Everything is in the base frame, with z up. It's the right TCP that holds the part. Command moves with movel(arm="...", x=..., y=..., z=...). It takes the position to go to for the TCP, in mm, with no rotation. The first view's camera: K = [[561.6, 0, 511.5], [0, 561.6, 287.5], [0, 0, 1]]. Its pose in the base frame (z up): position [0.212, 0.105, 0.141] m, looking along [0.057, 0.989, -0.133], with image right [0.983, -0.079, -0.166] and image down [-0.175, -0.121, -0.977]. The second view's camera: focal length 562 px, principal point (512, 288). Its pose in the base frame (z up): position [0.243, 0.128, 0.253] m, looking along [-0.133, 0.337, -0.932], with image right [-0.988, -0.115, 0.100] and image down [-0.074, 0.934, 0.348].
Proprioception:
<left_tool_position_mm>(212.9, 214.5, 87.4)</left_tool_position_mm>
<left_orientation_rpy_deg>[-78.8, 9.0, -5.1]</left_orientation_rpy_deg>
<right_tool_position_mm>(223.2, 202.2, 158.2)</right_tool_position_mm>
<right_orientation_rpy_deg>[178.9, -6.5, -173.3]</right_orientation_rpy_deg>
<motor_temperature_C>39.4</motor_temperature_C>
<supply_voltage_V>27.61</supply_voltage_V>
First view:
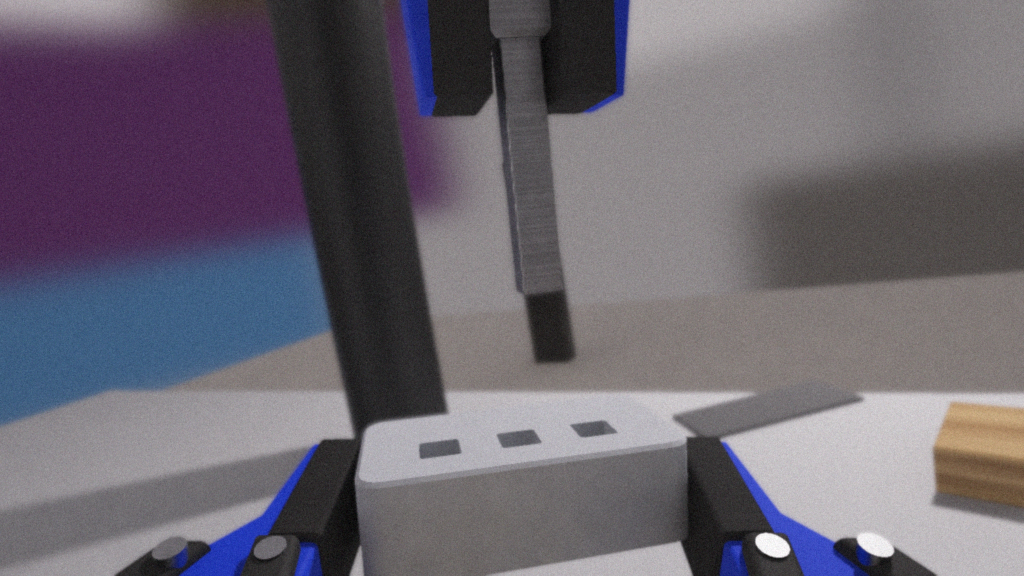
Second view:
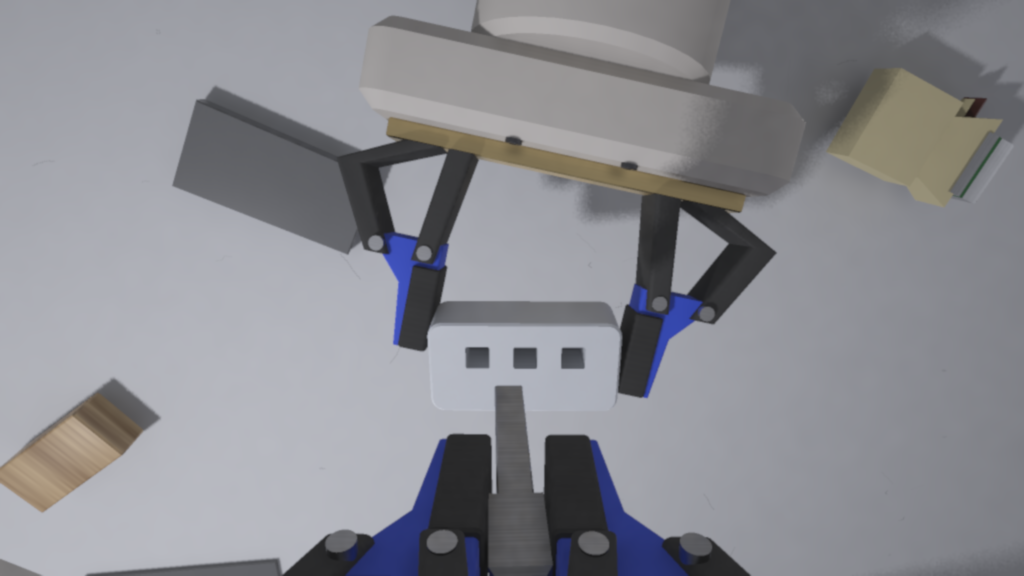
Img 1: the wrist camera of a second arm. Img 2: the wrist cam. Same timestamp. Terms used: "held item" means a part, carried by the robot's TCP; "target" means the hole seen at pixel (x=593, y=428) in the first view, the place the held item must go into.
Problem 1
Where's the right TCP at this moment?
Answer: (223.2, 202.2, 158.2)
